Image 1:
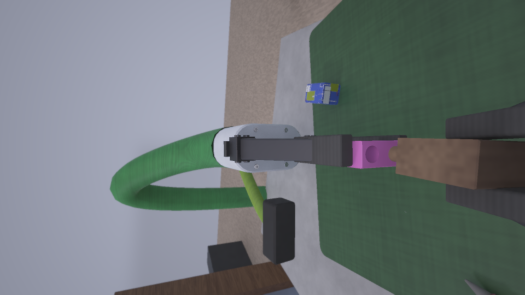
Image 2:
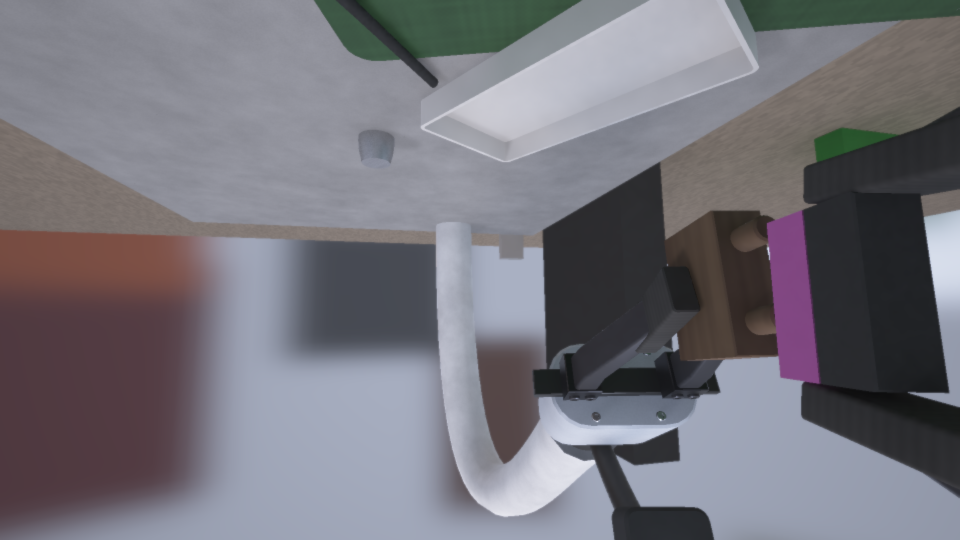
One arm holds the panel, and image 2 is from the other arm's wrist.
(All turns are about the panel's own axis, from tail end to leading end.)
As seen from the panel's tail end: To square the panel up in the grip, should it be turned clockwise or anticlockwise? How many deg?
0°

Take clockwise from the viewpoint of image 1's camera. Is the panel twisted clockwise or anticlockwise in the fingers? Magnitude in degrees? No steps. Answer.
0°

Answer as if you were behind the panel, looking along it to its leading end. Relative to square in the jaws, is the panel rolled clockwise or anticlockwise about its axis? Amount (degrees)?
0°
